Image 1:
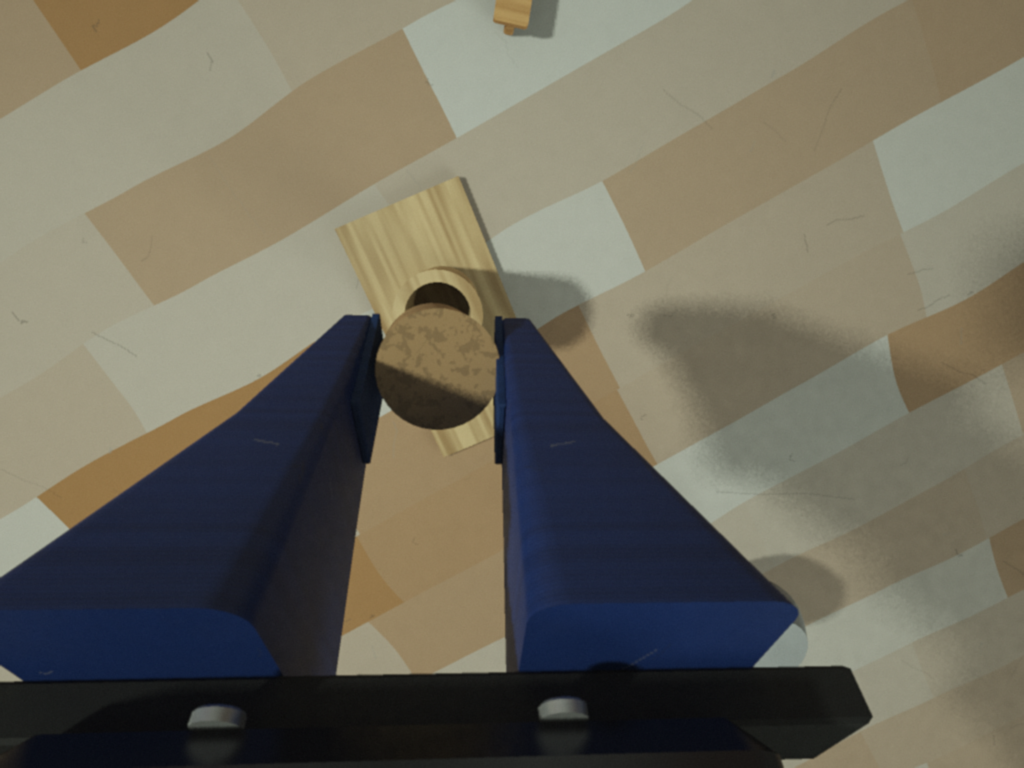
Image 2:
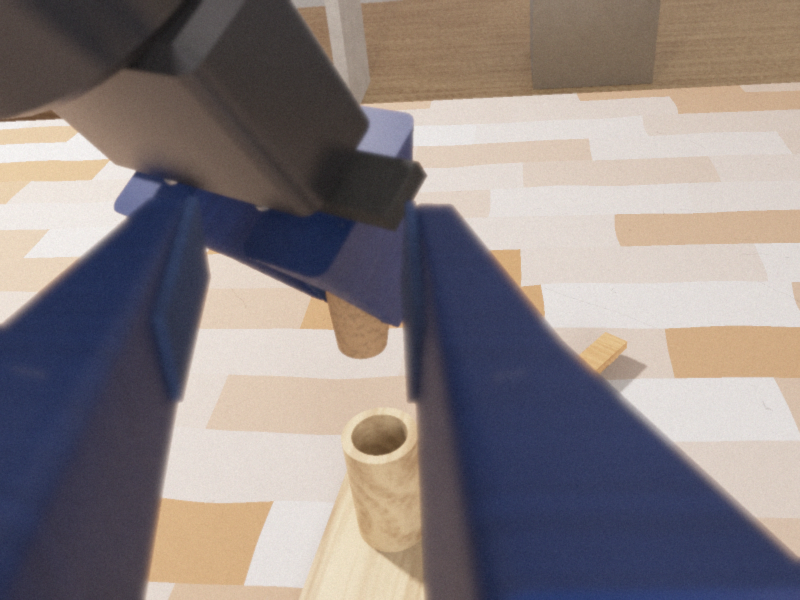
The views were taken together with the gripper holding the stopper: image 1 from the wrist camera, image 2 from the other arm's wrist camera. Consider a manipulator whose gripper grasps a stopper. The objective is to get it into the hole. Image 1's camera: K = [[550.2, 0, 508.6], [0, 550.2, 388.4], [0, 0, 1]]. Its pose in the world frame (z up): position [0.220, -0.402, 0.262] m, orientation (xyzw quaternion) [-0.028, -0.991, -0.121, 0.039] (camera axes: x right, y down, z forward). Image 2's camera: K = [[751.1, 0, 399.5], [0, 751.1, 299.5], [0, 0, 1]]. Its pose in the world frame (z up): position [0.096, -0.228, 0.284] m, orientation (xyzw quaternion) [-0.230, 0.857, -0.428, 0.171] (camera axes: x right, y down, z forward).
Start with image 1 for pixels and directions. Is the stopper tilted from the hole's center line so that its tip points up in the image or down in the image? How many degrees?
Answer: 0°
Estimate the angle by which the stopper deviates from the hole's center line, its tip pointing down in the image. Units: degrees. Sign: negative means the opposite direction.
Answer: 0
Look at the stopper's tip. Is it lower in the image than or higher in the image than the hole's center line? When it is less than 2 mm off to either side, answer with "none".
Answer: none
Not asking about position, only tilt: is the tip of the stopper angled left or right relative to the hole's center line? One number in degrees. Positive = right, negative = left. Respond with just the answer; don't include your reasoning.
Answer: -6
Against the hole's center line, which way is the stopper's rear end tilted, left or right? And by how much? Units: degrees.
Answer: 6° right
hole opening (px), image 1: (437, 315)
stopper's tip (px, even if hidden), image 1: (429, 340)
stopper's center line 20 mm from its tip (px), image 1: (434, 353)
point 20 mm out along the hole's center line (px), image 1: (435, 323)
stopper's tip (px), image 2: (362, 342)
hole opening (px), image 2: (379, 434)
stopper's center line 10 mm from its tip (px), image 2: (360, 319)
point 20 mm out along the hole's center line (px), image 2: (373, 395)
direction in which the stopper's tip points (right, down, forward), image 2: [0.01, 0.78, 0.62]
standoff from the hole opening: 45 mm
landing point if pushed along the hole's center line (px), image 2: (377, 435)
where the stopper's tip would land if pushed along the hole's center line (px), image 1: (437, 318)
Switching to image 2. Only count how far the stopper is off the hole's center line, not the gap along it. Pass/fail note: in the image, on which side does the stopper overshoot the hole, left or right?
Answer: Left
